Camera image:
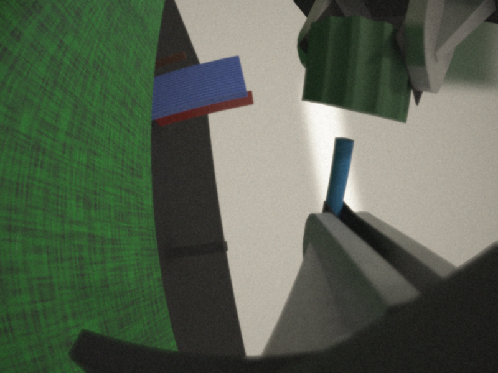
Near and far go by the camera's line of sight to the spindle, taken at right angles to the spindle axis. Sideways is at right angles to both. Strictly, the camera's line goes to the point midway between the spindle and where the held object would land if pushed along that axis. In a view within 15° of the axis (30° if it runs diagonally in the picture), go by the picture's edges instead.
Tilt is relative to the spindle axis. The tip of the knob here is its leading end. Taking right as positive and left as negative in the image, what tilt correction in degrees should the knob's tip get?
4°
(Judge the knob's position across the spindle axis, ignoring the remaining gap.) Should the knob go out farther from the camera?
No
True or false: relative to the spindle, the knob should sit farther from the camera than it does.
False
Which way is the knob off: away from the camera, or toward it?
away
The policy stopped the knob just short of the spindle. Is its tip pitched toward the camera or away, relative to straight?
Its tip is pitched toward the camera.
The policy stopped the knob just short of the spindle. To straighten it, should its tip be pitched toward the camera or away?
Its tip should be pitched away from the camera.
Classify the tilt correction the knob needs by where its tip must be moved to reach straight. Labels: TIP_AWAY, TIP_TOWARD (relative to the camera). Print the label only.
TIP_AWAY
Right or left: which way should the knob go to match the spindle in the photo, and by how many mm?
Left, 1.7 mm
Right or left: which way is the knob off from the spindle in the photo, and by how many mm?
Right, 1.7 mm
